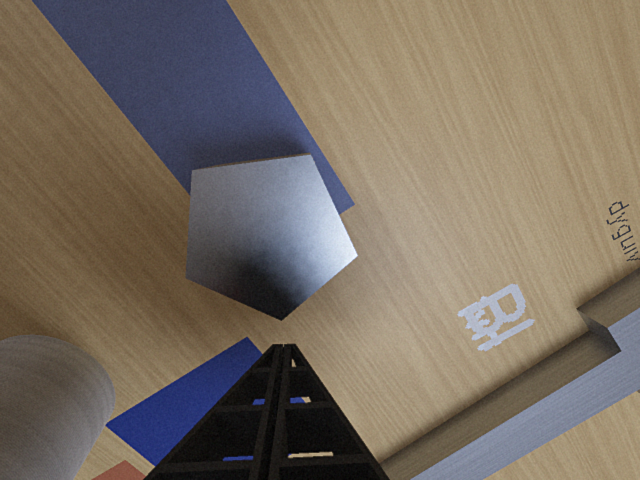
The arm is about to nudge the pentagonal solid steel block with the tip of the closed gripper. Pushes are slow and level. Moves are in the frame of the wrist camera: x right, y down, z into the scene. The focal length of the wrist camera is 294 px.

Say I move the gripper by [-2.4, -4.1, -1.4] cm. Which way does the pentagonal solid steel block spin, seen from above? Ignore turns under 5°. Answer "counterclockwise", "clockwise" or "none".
clockwise

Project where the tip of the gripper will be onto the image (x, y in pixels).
[200, 231]

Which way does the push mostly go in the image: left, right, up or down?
up

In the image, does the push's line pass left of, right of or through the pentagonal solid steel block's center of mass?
Left of it

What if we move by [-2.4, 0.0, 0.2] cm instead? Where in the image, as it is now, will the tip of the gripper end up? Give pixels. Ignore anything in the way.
[217, 347]
